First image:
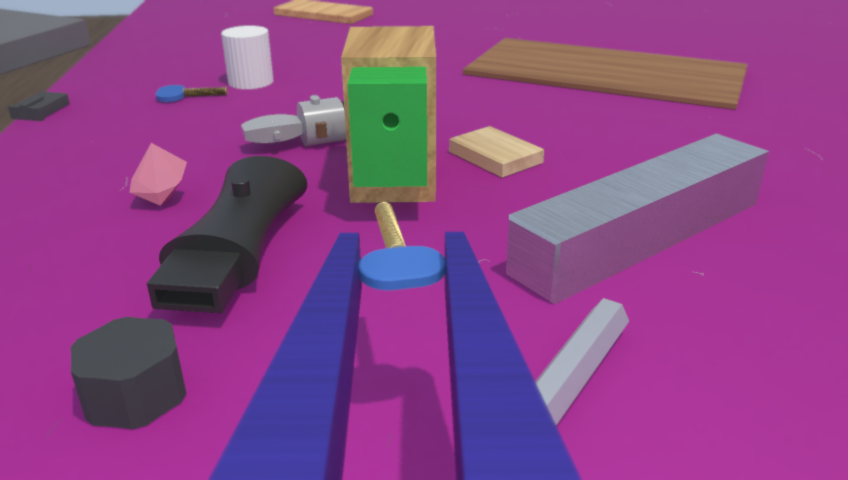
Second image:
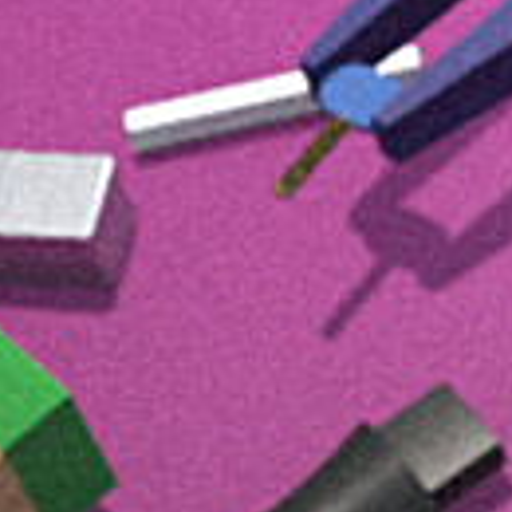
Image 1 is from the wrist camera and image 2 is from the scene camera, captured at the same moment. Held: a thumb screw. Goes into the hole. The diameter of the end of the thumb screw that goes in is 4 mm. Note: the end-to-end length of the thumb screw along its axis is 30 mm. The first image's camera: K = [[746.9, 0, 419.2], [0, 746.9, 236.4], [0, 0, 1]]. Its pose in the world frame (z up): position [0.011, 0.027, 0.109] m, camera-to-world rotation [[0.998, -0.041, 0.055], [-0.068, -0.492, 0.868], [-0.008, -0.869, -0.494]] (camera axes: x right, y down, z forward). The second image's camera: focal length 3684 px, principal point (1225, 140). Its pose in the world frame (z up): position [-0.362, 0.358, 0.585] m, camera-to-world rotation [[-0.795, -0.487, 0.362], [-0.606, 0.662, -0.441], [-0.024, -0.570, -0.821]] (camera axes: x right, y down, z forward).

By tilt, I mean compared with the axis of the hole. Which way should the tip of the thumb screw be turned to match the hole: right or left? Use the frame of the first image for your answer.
Right

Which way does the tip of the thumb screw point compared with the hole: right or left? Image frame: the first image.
Left

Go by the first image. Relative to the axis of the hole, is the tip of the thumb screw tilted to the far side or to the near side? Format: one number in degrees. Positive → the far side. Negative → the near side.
1

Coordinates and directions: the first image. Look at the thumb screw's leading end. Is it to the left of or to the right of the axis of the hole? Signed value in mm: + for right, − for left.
-0.2

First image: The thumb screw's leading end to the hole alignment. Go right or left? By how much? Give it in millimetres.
right, 0.2 mm

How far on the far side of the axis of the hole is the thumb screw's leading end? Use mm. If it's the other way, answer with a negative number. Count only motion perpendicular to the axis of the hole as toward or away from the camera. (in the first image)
0.1

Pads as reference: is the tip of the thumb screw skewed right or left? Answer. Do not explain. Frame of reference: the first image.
left
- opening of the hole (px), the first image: (390, 121)
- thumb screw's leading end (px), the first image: (383, 209)
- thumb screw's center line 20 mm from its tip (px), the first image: (398, 255)
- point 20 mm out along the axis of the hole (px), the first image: (388, 149)
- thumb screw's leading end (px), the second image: (280, 194)
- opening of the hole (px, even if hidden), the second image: (46, 388)
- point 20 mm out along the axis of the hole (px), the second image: (134, 314)
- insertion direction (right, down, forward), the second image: [-0.65, 0.63, -0.42]
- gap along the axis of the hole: 53.9 mm
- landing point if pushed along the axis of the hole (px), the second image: (46, 389)
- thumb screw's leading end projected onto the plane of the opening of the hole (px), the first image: (390, 121)
